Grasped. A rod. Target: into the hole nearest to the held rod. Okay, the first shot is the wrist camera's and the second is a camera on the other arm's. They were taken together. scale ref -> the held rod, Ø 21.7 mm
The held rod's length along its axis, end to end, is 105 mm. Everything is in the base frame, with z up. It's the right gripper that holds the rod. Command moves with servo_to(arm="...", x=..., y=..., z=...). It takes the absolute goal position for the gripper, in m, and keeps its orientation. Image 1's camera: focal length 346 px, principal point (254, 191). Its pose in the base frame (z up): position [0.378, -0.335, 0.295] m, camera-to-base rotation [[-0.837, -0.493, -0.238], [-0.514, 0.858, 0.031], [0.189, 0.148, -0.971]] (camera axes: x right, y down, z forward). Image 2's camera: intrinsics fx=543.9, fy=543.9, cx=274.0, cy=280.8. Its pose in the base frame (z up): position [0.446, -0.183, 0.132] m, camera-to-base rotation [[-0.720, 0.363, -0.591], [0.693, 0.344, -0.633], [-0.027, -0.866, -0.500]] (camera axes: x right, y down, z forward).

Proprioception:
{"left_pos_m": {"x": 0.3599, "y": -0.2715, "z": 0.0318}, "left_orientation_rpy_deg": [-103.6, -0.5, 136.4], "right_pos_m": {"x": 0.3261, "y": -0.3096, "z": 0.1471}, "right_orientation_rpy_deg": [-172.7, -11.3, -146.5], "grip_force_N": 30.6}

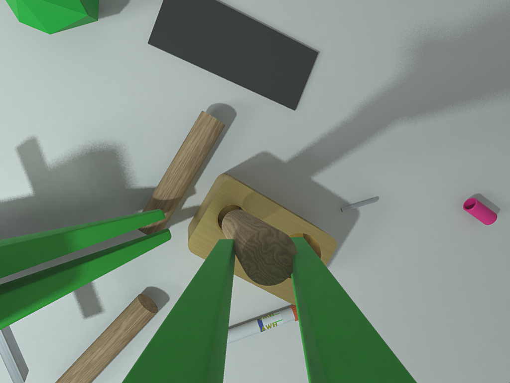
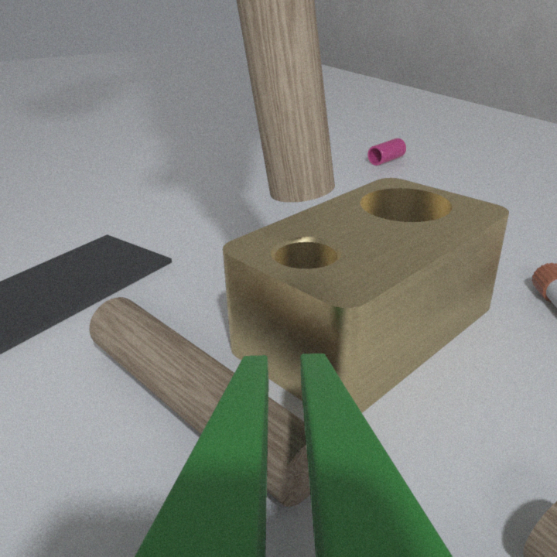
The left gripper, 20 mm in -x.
servo_to(arm="left", x=0.3399, y=-0.2715, z=0.0318)
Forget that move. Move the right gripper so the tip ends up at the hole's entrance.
servo_to(arm="right", x=0.3259, y=-0.3081, z=0.1243)
